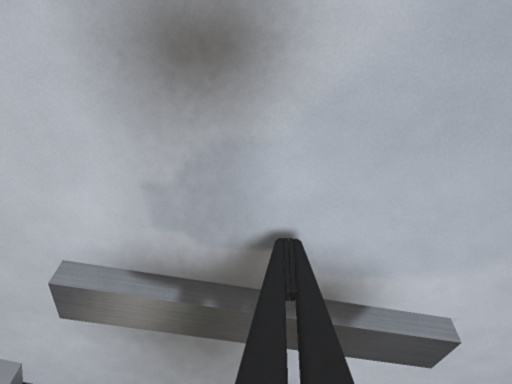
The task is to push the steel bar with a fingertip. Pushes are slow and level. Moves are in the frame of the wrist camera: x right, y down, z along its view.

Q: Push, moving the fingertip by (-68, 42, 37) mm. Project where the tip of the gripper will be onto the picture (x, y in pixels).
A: (155, 310)

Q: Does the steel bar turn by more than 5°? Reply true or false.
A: true
